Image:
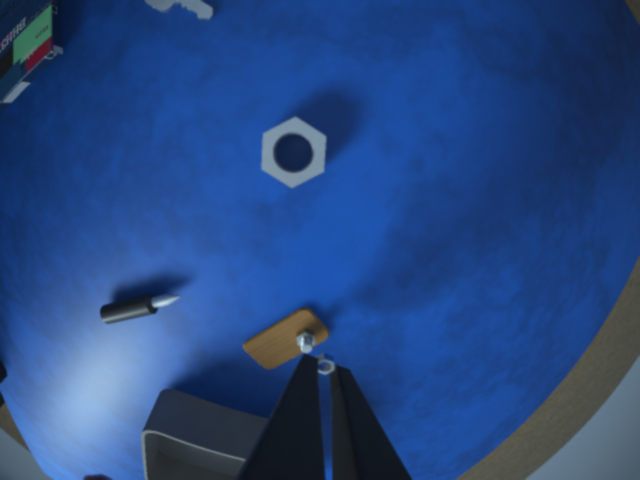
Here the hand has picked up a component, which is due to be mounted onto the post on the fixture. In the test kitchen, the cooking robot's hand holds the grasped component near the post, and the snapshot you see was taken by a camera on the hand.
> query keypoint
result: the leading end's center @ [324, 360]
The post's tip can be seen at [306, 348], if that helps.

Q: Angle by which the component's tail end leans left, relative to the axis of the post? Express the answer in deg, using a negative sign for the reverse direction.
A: 3

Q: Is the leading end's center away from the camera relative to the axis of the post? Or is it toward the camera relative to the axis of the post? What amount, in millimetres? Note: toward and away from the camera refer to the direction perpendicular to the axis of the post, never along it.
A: away, 5.3 mm

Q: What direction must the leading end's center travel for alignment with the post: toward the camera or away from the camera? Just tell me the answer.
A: toward
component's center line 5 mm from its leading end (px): [324, 366]
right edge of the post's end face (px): [312, 348]
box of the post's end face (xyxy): [300, 344, 312, 353]
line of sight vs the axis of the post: 40°
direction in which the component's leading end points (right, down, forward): [-0.01, -0.30, 0.95]
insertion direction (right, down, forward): [-0.07, -0.31, 0.95]
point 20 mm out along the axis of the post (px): [308, 375]
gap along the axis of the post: 4.5 mm
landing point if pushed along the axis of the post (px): [323, 354]
